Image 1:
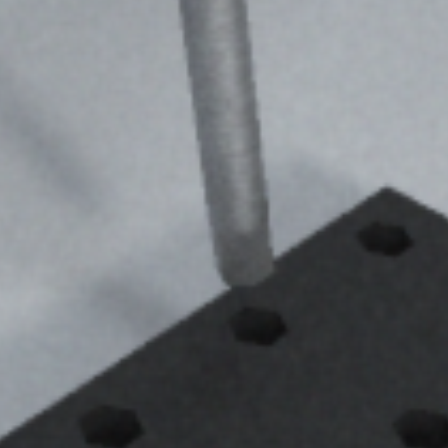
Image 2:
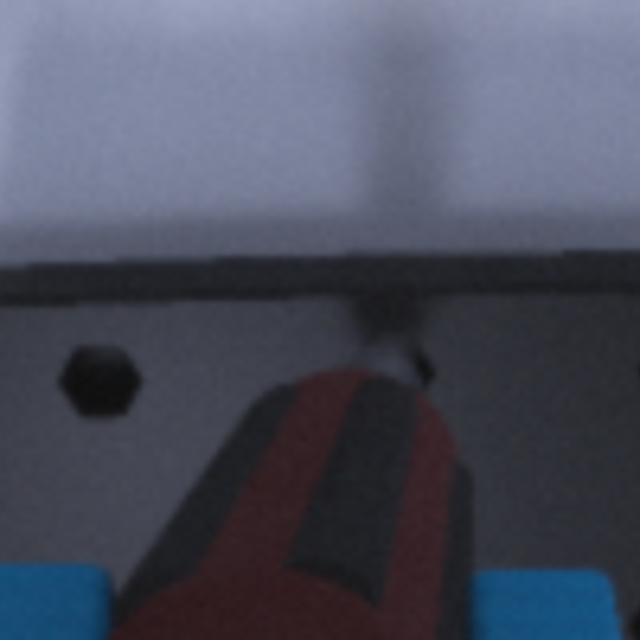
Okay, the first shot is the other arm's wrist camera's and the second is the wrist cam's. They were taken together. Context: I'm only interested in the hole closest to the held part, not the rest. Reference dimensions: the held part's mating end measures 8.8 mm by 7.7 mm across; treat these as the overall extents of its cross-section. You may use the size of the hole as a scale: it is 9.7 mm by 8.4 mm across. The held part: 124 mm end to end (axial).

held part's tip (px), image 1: (245, 273)
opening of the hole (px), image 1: (257, 326)
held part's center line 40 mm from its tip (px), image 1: (215, 27)
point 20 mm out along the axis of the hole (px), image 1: (271, 219)
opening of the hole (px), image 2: (392, 374)
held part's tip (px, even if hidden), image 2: (382, 382)
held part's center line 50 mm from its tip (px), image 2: (351, 473)
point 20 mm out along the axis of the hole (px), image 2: (400, 438)
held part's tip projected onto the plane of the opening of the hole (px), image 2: (379, 353)
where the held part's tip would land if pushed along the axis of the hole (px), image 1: (239, 323)
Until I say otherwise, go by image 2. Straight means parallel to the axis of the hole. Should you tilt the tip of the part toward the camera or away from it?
toward
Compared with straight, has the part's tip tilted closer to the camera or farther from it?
Farther from the camera.
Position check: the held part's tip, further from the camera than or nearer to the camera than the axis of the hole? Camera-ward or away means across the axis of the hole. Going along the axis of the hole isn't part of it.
nearer
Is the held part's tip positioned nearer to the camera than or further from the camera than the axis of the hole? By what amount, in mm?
nearer, 2.5 mm
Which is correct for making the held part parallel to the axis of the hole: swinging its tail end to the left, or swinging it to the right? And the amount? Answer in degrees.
right, 4°
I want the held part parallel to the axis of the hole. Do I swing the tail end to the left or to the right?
right
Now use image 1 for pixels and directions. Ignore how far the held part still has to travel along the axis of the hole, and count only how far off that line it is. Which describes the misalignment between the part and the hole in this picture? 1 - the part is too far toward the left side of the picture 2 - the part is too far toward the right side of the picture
1
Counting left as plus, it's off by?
2.8 mm
